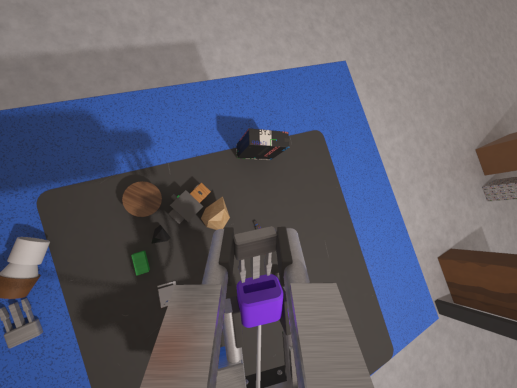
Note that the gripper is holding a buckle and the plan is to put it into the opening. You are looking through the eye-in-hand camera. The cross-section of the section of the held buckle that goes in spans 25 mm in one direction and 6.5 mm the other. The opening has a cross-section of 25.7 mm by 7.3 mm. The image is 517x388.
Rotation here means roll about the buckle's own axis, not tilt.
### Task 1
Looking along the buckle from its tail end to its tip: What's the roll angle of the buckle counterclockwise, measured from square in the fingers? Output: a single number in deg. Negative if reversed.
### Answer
+18
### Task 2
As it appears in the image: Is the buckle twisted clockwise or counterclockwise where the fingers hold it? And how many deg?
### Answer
Counterclockwise, 18°
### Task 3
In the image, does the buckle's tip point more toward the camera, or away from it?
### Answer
Away
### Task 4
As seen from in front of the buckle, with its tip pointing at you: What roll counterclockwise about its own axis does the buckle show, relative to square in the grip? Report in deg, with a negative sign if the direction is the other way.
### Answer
-18
